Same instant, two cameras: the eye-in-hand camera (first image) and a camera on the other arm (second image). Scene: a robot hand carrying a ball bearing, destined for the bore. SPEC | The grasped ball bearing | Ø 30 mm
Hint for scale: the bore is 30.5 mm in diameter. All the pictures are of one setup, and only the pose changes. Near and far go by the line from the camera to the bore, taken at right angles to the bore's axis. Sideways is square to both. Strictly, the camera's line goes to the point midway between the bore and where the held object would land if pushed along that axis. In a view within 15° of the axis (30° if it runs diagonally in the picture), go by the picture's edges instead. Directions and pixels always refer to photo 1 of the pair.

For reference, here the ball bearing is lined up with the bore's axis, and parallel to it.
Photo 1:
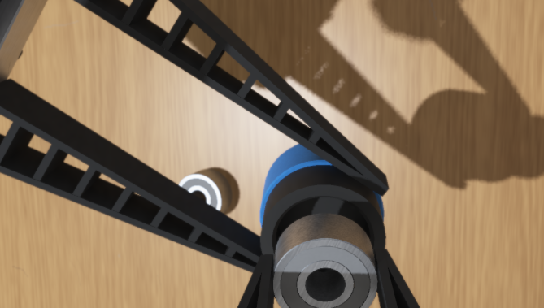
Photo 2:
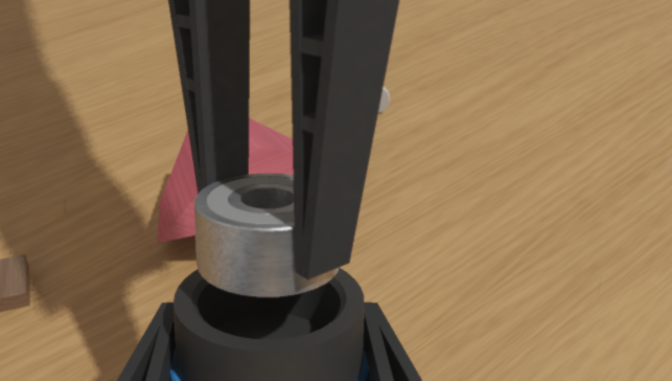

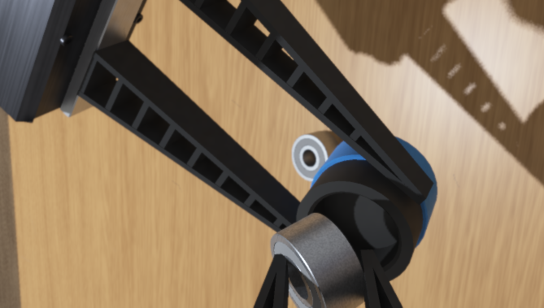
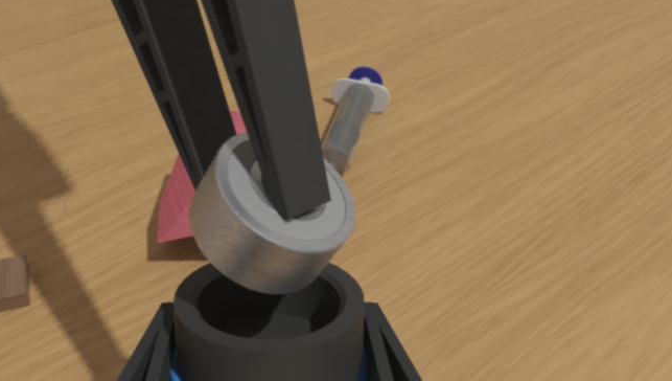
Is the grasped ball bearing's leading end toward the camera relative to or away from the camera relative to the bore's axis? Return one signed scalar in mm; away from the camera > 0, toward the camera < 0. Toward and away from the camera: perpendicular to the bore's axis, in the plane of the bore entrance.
-2.4
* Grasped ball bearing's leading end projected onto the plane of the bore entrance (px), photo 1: [351, 228]
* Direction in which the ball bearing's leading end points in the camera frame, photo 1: [0.82, -0.36, 0.45]
